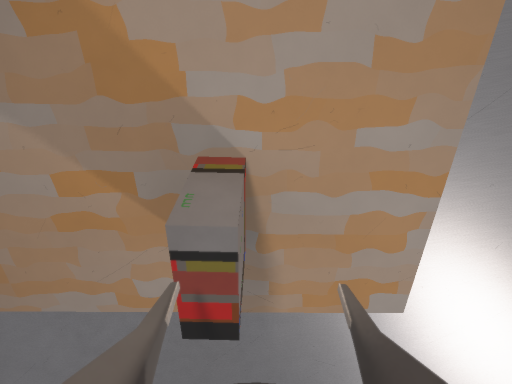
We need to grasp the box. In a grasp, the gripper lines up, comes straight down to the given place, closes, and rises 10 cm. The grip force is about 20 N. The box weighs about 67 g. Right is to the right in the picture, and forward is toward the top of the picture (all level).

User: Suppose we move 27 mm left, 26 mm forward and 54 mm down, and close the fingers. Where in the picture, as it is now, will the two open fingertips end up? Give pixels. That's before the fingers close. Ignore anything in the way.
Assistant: (149, 181) and (275, 182)

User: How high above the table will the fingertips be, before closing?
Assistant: 53 mm

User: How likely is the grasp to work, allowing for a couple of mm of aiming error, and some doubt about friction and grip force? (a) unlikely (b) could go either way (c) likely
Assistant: b
